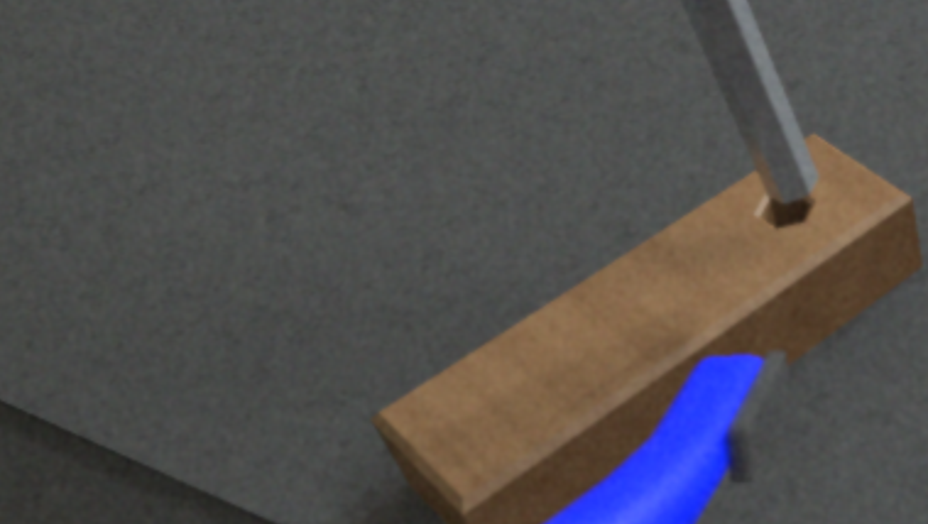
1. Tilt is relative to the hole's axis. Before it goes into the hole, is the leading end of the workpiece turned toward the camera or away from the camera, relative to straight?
toward
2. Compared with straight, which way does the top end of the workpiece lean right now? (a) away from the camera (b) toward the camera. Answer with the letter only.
a
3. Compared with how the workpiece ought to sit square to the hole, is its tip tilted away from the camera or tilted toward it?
Toward it
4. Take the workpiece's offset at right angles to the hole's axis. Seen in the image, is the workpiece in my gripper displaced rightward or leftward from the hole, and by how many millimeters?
Rightward, 1.7 mm
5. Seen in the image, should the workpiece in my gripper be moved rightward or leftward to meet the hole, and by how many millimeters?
Leftward, 1.7 mm
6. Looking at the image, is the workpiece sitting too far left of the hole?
No
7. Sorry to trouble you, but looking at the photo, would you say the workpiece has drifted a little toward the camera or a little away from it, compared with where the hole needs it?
toward
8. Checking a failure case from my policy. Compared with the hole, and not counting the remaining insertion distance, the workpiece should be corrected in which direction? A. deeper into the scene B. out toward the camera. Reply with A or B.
A
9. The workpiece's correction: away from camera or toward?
Away from the camera.
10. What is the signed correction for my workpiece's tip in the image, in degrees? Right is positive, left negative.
-8°
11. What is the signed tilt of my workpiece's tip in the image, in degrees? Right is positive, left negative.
8°
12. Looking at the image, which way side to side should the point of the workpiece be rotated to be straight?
Left
